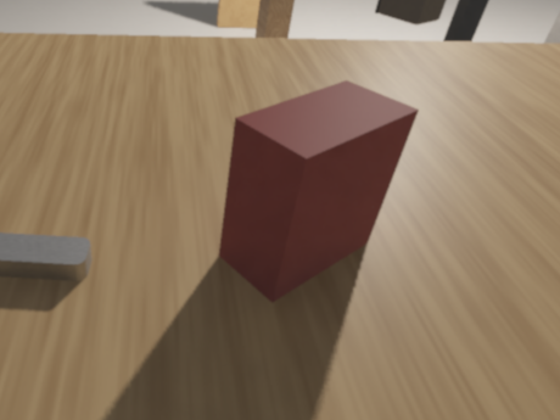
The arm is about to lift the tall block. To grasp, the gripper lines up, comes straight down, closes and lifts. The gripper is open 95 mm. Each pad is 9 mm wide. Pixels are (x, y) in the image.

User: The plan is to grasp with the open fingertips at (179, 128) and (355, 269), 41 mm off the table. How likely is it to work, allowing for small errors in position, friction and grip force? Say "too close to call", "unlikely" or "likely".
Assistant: likely
